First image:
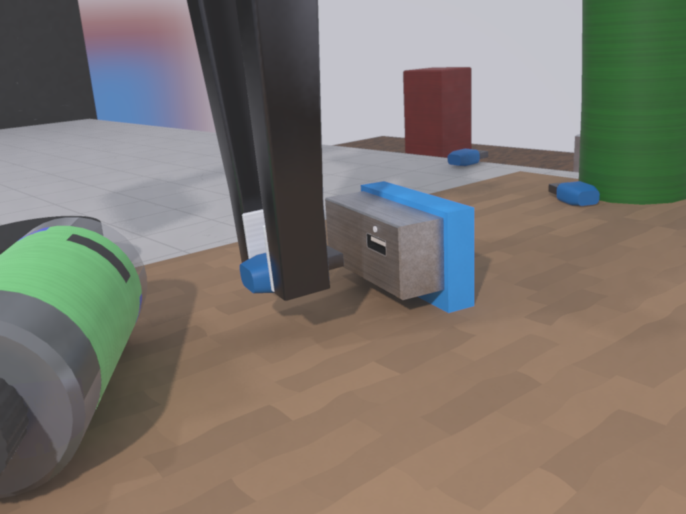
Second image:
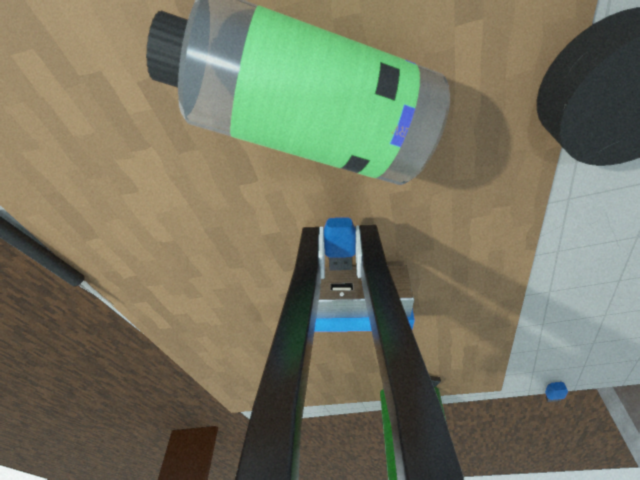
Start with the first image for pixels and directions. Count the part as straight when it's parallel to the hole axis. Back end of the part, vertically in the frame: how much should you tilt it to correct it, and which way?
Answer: 3°, up

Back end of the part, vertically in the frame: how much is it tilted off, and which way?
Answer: 3°, down

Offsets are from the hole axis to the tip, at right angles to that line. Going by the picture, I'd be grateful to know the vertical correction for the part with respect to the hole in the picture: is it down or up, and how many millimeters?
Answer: Up, 1 mm

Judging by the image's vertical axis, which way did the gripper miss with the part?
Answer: Down

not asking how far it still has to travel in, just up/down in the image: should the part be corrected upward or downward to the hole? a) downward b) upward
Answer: b
